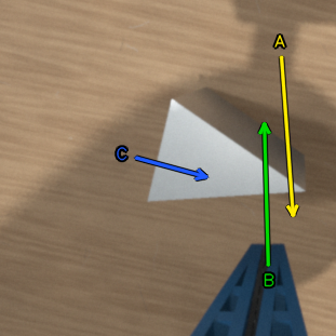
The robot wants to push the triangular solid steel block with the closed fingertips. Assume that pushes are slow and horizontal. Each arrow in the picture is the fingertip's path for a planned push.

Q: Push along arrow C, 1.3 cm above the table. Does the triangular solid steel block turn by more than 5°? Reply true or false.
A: true
